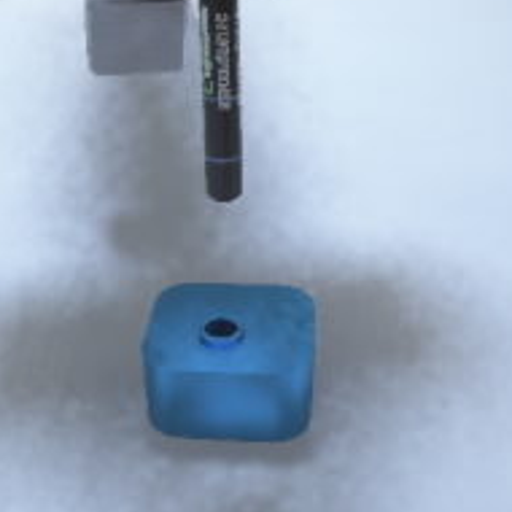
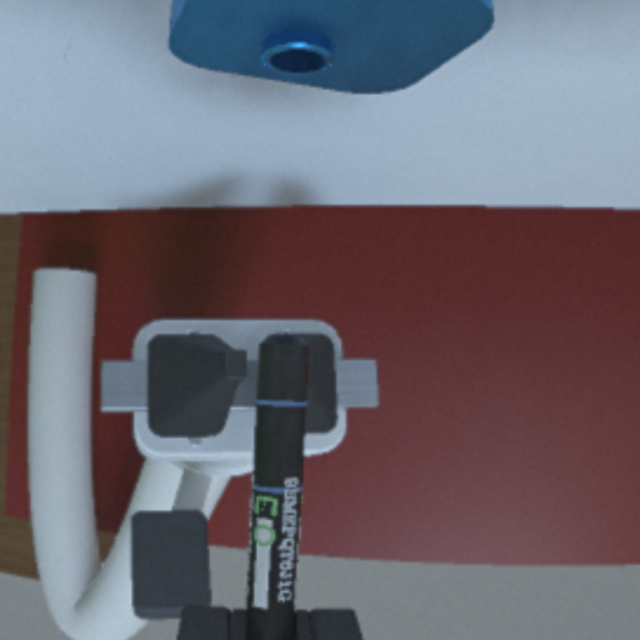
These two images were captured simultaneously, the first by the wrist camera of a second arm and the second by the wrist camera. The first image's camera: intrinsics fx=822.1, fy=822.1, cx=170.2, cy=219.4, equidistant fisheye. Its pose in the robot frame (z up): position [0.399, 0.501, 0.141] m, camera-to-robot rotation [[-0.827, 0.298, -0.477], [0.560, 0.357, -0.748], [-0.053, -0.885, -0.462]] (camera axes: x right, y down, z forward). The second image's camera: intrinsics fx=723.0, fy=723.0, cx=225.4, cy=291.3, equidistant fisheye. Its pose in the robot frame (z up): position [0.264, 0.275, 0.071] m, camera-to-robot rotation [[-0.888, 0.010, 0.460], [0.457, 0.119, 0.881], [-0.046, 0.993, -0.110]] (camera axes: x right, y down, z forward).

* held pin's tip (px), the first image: (224, 197)
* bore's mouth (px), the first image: (221, 328)
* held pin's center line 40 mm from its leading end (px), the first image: (218, 10)
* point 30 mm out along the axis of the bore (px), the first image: (218, 220)
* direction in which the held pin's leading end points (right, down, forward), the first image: [0.05, 0.89, 0.46]
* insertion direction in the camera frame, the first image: [0.05, 0.89, 0.46]
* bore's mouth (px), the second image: (297, 61)
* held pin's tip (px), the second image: (284, 337)
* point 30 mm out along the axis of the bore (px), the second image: (293, 258)
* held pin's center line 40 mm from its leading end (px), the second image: (271, 592)
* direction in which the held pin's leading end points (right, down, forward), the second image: [0.05, -0.99, 0.11]
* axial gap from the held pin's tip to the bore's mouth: 41 mm
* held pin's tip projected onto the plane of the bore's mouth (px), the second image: (291, 86)
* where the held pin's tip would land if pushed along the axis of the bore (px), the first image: (228, 352)

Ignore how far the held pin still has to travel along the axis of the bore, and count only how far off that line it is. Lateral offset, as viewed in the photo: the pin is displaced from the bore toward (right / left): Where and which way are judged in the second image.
Left

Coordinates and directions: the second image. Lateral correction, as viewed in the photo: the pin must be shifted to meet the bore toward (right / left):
Right

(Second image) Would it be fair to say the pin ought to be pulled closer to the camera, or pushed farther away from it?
pulled

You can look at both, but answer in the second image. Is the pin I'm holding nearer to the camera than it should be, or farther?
It's farther than it should be.

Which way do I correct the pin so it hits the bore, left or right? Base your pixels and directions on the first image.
left

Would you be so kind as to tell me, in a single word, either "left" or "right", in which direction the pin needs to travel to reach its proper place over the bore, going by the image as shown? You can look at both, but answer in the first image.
left
